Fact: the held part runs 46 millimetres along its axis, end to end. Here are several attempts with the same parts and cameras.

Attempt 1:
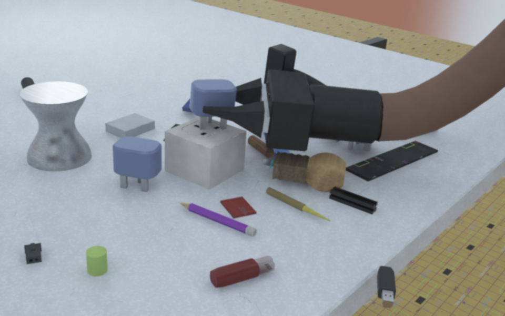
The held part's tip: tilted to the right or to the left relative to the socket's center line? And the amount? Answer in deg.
2° left
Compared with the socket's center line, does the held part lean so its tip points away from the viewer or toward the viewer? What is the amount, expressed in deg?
2° away
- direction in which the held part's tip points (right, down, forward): [-0.11, 0.88, 0.47]

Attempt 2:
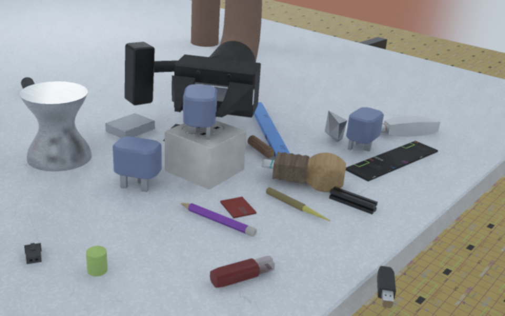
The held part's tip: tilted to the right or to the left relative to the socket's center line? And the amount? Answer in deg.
0°
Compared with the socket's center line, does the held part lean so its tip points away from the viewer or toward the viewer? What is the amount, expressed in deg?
0°
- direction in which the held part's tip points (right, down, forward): [-0.07, 0.90, 0.44]

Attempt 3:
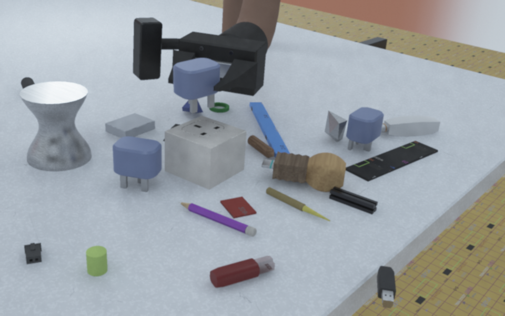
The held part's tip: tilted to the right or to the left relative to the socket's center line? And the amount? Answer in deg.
1° right
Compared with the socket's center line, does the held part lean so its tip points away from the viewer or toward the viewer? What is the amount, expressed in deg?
2° away
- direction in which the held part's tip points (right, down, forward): [-0.05, 0.88, 0.47]

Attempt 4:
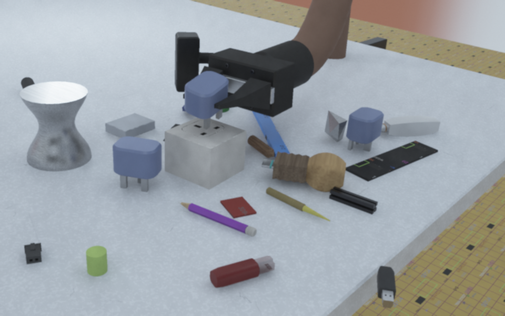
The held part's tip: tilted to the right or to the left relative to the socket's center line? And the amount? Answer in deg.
1° left
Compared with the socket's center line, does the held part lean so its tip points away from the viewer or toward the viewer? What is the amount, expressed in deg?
14° away
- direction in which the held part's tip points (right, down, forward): [-0.09, 0.76, 0.64]

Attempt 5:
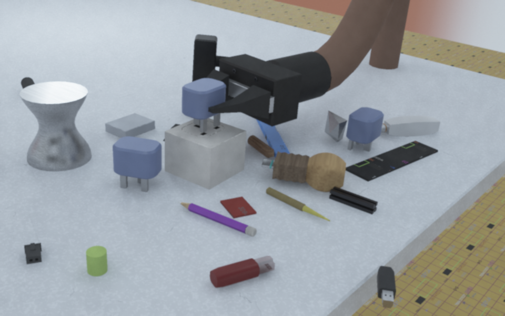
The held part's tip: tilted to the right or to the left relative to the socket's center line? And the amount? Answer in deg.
0°
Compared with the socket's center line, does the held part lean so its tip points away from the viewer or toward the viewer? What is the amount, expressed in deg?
0°
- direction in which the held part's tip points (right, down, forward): [-0.06, 0.90, 0.43]

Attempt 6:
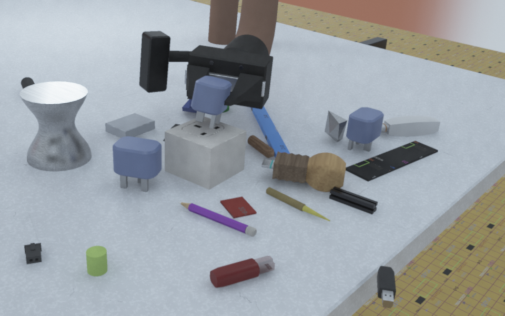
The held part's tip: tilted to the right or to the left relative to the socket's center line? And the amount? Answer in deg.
9° left
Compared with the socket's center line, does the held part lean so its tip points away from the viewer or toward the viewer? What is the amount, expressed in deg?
6° toward
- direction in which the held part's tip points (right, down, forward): [-0.22, 0.92, 0.31]

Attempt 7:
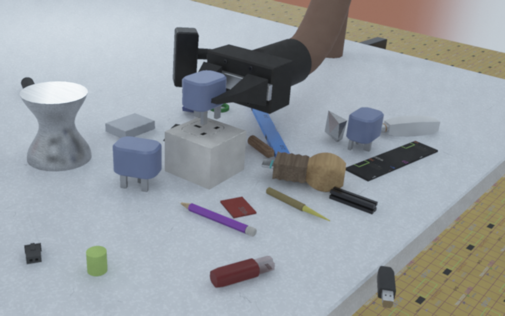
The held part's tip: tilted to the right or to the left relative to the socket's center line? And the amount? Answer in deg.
0°
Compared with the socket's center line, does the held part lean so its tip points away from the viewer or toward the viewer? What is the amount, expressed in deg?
0°
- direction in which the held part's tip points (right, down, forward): [-0.07, 0.90, 0.44]
